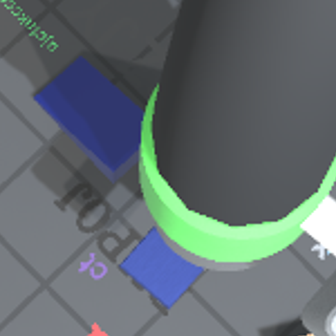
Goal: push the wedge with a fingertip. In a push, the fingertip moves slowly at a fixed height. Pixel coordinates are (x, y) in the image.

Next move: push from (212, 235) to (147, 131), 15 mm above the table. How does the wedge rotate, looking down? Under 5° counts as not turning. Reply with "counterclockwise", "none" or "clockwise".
counterclockwise
